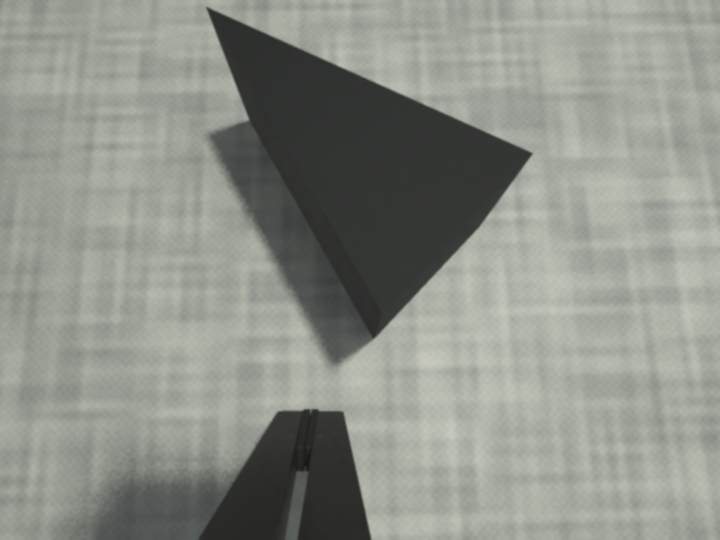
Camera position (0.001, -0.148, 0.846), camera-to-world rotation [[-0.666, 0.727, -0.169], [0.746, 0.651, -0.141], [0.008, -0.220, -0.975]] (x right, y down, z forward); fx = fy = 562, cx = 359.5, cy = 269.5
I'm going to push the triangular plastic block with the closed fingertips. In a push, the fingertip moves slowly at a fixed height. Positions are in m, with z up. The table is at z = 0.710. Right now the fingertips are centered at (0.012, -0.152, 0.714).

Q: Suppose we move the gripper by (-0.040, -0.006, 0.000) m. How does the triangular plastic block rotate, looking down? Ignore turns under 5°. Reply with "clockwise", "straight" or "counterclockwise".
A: counterclockwise

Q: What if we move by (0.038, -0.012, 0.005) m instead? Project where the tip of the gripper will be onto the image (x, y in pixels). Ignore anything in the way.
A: (145, 522)
